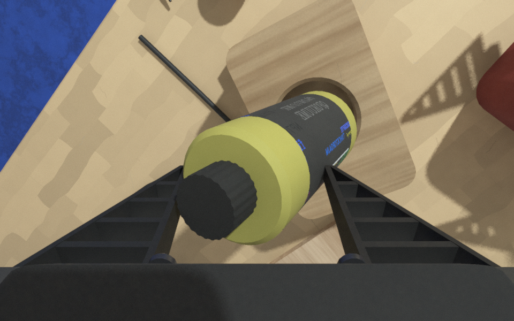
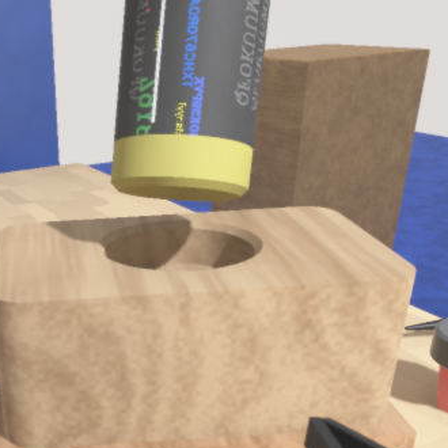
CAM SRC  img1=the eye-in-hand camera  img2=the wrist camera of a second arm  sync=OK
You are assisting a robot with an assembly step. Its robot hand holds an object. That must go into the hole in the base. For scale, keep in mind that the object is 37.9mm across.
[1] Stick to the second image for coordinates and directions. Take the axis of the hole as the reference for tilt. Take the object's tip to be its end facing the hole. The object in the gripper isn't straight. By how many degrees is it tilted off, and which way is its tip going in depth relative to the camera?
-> 20°, tip toward the camera
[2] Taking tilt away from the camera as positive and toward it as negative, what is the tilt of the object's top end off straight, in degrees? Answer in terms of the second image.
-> +20°
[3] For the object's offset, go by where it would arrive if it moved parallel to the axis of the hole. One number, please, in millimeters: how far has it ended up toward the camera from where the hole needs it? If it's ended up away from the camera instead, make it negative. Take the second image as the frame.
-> +1.0 mm
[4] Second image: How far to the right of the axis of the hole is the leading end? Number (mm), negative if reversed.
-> -0.6
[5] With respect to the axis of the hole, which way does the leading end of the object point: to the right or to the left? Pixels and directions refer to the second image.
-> left
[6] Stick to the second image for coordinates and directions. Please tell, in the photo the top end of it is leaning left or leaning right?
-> right
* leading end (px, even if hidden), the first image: (318, 129)
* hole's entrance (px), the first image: (315, 122)
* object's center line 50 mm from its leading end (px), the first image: (275, 159)
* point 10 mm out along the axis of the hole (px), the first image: (316, 126)
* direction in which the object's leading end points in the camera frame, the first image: [0.48, -0.30, 0.83]
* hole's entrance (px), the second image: (178, 243)
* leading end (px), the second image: (177, 194)
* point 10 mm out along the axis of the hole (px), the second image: (179, 208)
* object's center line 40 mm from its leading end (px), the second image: (193, 38)
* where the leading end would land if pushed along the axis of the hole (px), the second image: (176, 244)
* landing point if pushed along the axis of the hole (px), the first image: (317, 123)
